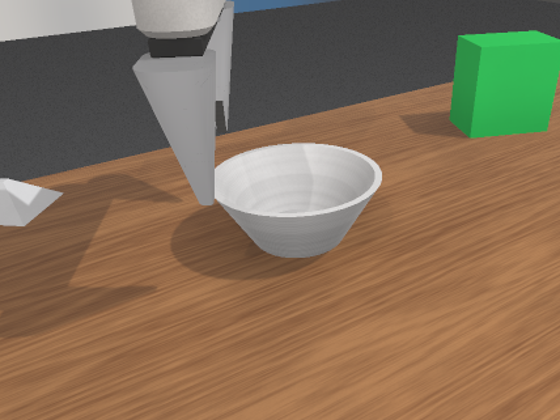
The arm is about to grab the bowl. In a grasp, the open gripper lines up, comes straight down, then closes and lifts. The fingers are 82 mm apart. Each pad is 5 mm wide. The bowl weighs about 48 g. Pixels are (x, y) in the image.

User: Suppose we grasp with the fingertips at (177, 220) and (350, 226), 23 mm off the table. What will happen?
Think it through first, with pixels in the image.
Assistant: Way in: a finger hits the bowl at (350, 203).
Answer: A finger hits the bowl on the way in.
